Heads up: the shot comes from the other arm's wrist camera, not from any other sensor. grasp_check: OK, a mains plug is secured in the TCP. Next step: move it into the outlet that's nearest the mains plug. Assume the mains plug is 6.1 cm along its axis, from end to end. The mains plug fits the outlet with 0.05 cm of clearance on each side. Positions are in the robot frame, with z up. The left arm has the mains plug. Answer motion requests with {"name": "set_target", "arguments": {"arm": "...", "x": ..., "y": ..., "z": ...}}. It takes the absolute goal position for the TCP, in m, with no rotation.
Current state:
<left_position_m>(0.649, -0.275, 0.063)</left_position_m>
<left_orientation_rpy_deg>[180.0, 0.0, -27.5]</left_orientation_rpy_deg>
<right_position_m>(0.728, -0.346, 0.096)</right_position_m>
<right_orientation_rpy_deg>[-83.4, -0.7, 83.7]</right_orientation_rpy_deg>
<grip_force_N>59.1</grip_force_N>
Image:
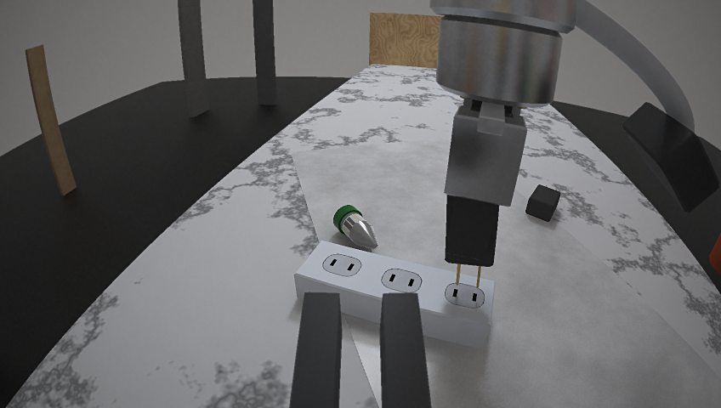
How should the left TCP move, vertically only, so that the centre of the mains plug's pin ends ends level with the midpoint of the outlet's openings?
{"name": "set_target", "arguments": {"arm": "left", "x": 0.649, "y": -0.275, "z": 0.054}}
